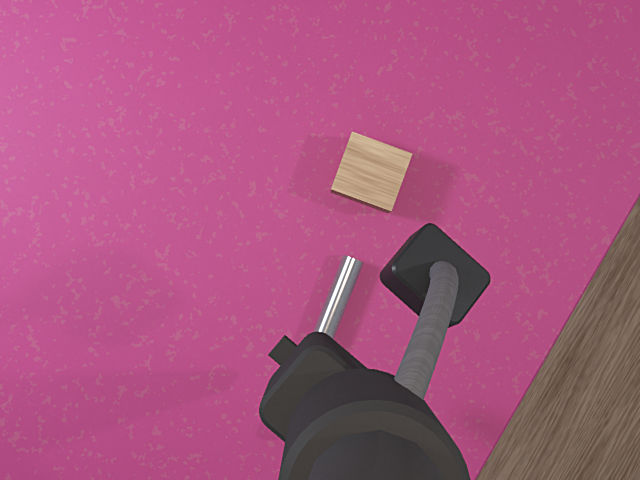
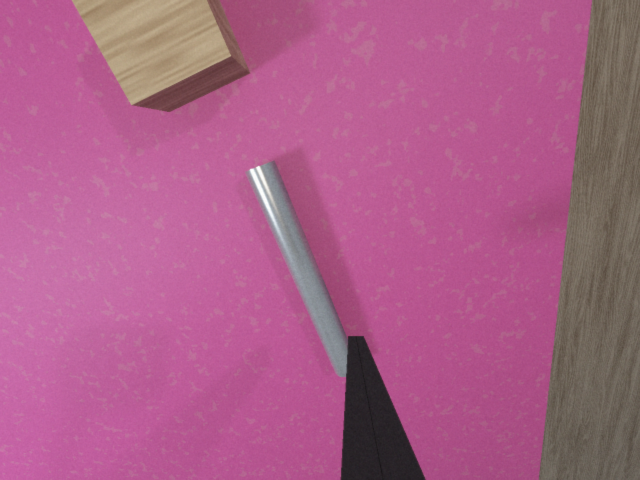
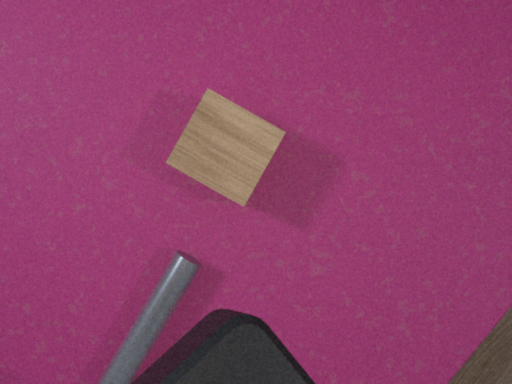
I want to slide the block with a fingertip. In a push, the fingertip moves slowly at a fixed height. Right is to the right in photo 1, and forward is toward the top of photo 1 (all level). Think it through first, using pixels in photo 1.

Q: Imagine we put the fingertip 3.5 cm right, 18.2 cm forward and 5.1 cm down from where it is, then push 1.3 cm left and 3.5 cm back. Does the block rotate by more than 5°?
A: Center of mass: (370, 173)
Path: (391, 113) to (374, 161)
The line of the push goes through the center of mass.
That leaves almost no lever to turn it.
Answer: No
